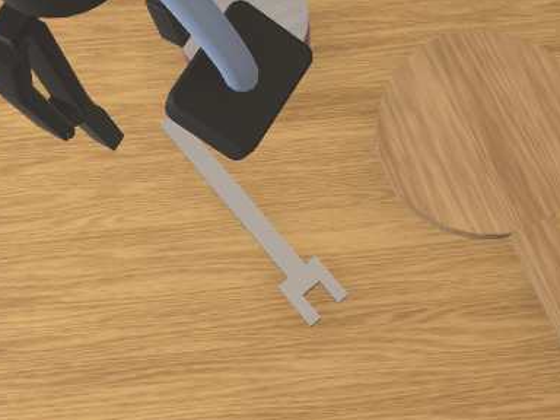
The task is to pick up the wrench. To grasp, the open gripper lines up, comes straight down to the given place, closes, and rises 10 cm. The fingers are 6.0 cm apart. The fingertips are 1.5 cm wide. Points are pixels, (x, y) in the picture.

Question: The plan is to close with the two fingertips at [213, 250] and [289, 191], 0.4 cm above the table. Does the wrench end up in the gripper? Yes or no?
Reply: Yes
